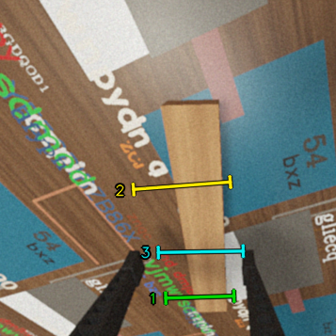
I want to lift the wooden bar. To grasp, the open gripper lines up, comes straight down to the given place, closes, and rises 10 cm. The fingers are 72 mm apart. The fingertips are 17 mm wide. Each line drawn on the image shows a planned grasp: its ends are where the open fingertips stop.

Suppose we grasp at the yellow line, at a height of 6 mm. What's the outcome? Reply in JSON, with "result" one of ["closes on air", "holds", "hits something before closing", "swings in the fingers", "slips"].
{"result": "holds"}
